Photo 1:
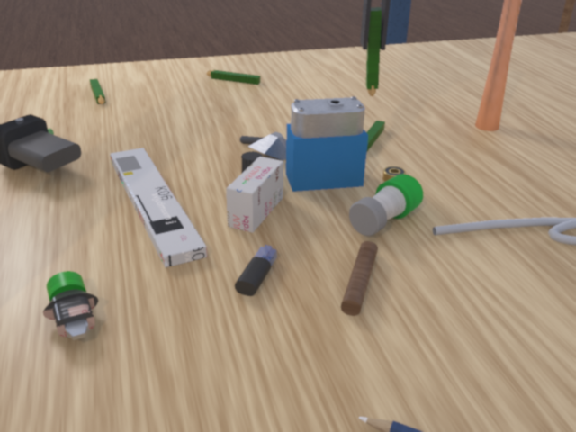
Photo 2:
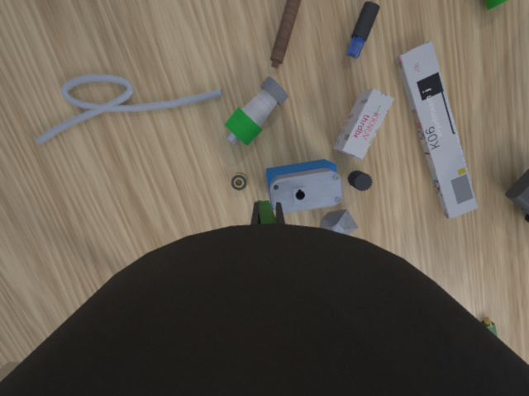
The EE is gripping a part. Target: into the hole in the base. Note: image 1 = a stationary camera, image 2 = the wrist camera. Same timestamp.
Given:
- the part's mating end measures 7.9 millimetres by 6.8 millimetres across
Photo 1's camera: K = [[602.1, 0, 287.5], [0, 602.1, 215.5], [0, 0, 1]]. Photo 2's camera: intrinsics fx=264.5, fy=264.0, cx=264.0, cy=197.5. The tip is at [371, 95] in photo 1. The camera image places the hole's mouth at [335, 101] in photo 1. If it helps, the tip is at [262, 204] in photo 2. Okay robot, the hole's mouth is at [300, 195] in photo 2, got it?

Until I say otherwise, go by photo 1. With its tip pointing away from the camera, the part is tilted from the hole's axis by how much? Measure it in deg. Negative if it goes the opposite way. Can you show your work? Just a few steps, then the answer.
If it were straight, the part would be seen about 70° from end-on
It's seen about 67° from end-on
Its back end leans 70 - 67 = 3° towards the camera, so its tip points away from the camera
Answer: 3

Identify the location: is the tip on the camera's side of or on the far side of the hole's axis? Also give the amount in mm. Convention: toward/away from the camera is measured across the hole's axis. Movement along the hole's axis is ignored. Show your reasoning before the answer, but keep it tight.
Photo 1: tip at [371, 95], hole at [335, 101]
Photo 2: tip at [262, 204], hole at [300, 195]
Let g be the gap along the axis, d the offset away from photo 1's camera, and s the offset to the right in photo 1
s ≈ 29.2 mm
In photo 1 it looks 6.5 mm out along the axis: 0.94 g + 0.35 d - 0.01 s = 6.5
In photo 2 it looks -7.9 mm out along the axis: 0.26 g + 0.77 d - 0.58 s = -7.9
Solving: g = 3.3 mm, d = 10.6 mm
Answer: far side, 10.6 mm

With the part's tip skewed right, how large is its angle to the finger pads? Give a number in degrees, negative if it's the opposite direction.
4

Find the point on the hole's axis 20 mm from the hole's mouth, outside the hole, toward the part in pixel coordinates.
[336, 77]

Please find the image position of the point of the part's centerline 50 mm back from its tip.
[373, 35]

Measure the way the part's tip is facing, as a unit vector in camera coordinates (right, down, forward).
[0.05, 0.83, 0.56]

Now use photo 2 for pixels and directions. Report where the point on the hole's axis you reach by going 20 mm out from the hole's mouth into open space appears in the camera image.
[303, 201]

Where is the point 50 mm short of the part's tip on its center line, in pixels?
[266, 221]

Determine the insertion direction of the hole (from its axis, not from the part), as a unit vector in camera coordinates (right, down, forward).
[0.01, -0.24, 0.97]

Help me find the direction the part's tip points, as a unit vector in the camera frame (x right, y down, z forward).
[-0.06, -0.20, 0.98]

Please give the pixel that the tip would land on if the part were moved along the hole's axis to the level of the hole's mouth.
[262, 203]

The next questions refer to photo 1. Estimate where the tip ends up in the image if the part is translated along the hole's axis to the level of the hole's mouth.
[371, 99]

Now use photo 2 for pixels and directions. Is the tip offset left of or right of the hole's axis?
left

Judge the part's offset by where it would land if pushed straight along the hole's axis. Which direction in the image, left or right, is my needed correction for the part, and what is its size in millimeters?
Right, 30.4 mm
